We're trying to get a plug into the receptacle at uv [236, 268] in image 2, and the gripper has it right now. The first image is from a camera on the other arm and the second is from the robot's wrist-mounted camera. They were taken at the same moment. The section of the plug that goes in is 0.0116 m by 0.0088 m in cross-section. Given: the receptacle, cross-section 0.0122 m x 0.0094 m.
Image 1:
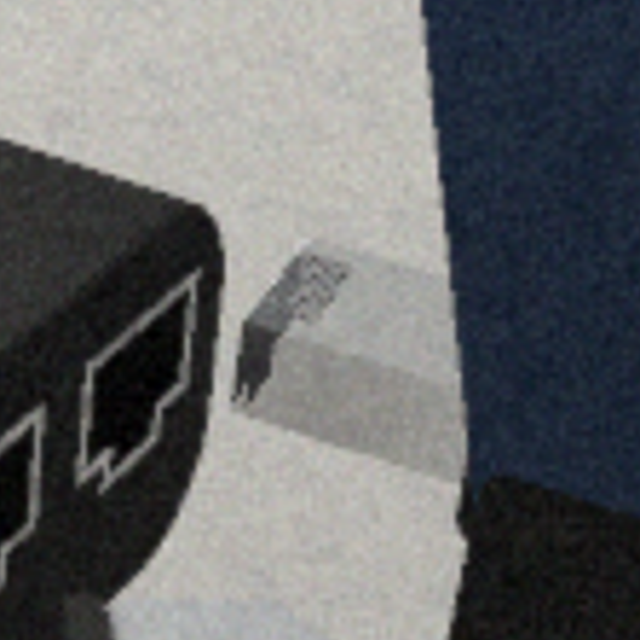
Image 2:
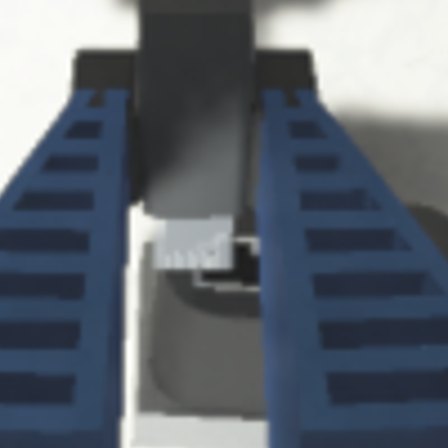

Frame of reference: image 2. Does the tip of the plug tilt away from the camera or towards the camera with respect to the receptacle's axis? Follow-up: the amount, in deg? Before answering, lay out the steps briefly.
If it were straight, the plug would be seen about 40° from end-on
It's seen about 41° from end-on
Its rear end leans 41 - 40 = 1° away from the camera, so its tip points towards the camera
Answer: 1° towards
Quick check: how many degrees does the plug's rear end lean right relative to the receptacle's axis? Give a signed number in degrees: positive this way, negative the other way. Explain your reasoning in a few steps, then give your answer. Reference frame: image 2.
Tip at x=192, y=254
30 mm back along its center line: x=193, y=111
If it were straight, that would be at x=220, y=115
The difference has a component of 26.9 px left
At about 7.29 px/mm, that's 26.9 / 7.29 = 3.7 mm
Its rear end leans asin(3.7 / 30) = 7° that way, so its tip points right
Answer: -7
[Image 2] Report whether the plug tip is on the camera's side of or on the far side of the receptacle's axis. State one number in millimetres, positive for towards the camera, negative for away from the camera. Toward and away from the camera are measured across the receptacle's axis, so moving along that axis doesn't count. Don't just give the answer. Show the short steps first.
Image 2: tip at x=192, y=254, receptacle at x=236, y=268
Image 1: tip at x=267, y=322, receptacle at x=137, y=376
Let g be the gap along the axis, d the offset away from image 2's camera, and s the offset to the right in image 2
s ≈ -7.4 mm
In image 2 it looks 0.3 mm out along the axis: 0.64 g + 0.77 d + 0.02 s = 0.3
In image 1 it looks 6.4 mm out along the axis: 0.93 g + 0.16 d - 0.34 s = 6.4
Solving: g = 4.8 mm, d = -3.4 mm
Answer: +3.4
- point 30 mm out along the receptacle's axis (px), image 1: x=604, y=554
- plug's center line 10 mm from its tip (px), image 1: x=421, y=369
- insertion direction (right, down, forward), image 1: [-0.82, -0.30, 0.48]
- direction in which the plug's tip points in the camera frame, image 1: [-0.88, -0.28, 0.38]
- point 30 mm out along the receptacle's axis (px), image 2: x=269, y=136
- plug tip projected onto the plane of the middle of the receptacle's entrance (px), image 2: x=188, y=273
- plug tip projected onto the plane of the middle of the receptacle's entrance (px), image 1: x=200, y=298
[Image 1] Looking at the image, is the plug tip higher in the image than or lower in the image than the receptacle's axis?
higher
